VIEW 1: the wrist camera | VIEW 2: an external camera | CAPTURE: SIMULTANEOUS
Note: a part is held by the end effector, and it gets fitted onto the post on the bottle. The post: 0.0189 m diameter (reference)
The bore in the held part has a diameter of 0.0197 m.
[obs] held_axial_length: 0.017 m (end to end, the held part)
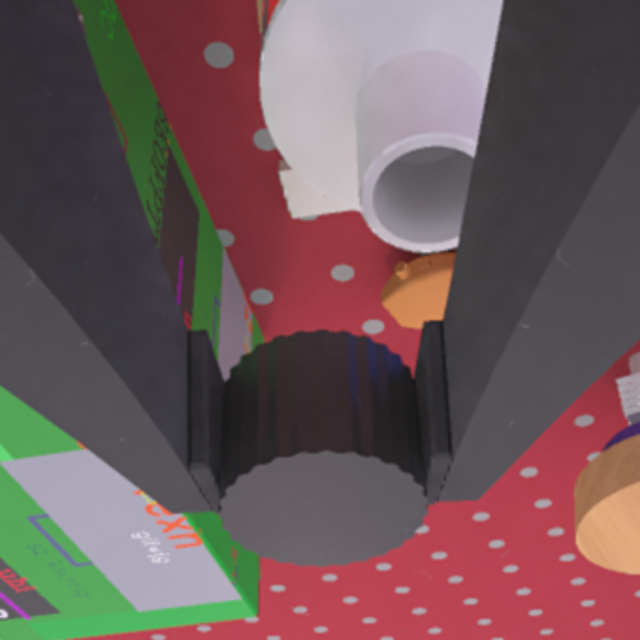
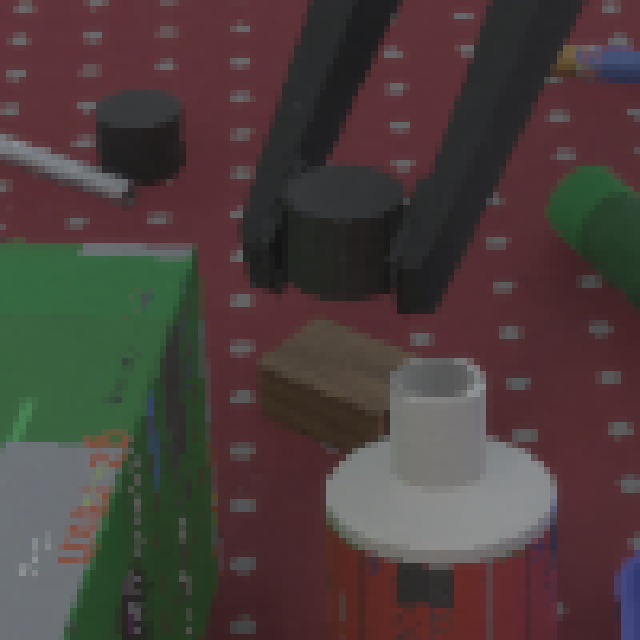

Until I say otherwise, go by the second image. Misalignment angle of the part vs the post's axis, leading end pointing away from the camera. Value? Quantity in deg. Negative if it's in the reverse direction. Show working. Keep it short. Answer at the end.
If it were straight, the part would be seen about 64° from end-on
It's seen about 62° from end-on
Its back end leans 64 - 62 = 2° towards the camera, so its leading end points away from the camera
Answer: 2
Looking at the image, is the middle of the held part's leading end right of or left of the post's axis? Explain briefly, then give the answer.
Leading end at (346, 272), post at (438, 379)
Gap along the axis ≈ 25.2 mm
Pushed straight on, it lands at (349, 390)
Its miss has a component of 88.7 px left
Scale that way ≈ 5.1 px/mm
Offset = 88.7 / 5.1 = 17.4 mm
Answer: left
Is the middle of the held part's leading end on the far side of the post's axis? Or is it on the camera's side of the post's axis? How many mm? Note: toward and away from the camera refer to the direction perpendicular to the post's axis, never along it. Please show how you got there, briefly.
The second image: leading end at (346, 272), post at (438, 379)
The first image: leading end at (320, 396), post at (431, 197)
Let g be the gap along the axis, d the offset away from the second image's camera, and s the offset to the right in the second image
s ≈ -17.4 mm
In the second image it looks 20.2 mm out along the axis: 0.89 g + 0.46 d + 0.01 s = 20.2
In the first image it looks 21.3 mm out along the axis: 0.62 g - 0.78 d - 0.14 s = 21.3
Solving: g = 25.1 mm, d = -4.2 mm
Answer: camera's side, 4.2 mm
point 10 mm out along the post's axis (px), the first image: (437, 248)
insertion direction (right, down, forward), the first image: [-0.03, -0.80, 0.60]
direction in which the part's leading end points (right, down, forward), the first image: [-0.04, -0.82, 0.58]
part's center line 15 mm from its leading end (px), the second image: (345, 202)
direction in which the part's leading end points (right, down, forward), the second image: [0.03, 0.96, 0.28]
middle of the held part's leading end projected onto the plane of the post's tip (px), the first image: (318, 258)
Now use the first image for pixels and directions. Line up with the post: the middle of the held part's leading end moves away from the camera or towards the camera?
towards
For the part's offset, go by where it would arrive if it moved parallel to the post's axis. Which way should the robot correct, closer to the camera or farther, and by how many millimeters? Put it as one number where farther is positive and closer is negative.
-8.8 mm
